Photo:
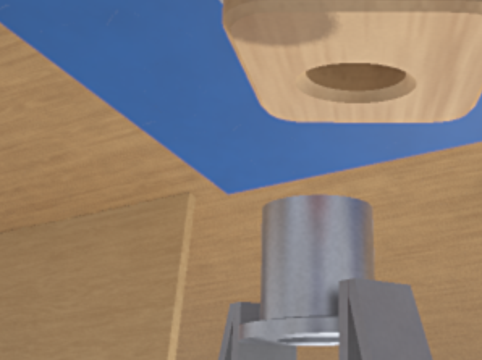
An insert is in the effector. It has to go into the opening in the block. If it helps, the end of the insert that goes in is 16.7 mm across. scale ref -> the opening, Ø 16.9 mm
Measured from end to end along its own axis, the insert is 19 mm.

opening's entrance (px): (356,84)
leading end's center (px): (317,209)
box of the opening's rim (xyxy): [305, 66, 406, 100]
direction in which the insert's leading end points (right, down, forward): [-0.03, -0.95, 0.30]
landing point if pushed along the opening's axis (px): (320,68)
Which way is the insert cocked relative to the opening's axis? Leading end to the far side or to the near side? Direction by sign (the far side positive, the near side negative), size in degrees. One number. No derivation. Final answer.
5.4
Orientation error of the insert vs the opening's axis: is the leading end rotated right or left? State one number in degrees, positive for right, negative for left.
-1.4
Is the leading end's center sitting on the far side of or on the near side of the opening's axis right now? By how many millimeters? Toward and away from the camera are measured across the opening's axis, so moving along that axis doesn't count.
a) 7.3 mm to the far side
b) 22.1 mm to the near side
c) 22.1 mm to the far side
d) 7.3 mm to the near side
d
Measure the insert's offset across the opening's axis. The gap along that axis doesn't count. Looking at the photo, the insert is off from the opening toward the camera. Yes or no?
Yes
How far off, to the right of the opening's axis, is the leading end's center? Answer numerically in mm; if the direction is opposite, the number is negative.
-5.9
